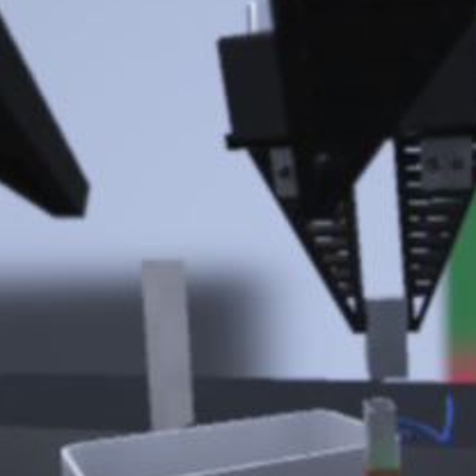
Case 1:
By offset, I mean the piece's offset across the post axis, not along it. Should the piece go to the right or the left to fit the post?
It should go to the left.
